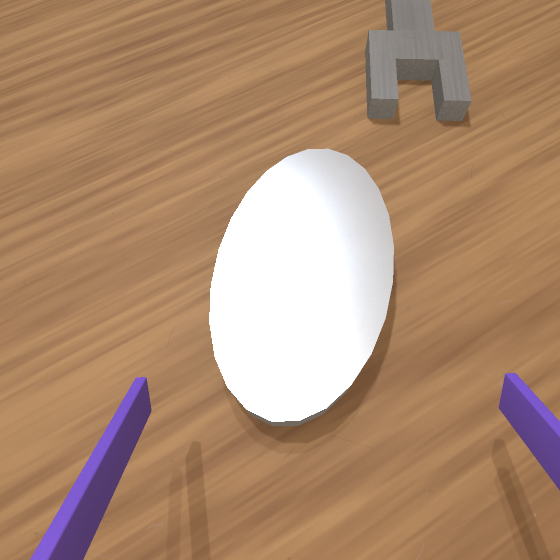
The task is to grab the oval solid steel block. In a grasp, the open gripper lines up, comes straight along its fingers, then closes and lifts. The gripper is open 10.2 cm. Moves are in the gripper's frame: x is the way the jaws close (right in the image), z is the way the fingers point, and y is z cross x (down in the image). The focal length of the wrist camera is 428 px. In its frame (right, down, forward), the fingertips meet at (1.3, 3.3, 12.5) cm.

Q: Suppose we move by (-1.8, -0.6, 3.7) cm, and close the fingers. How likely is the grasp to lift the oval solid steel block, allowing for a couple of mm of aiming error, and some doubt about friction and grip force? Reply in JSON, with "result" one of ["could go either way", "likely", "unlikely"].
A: {"result": "could go either way"}

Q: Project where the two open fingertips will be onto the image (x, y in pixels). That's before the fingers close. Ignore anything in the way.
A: (128, 320) and (405, 316)

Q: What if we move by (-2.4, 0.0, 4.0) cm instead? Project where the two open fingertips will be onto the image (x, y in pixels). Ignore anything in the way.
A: (120, 330) and (387, 327)

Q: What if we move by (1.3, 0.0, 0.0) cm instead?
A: (195, 392) and (546, 389)

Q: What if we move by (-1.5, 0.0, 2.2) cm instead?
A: (127, 354) and (425, 351)
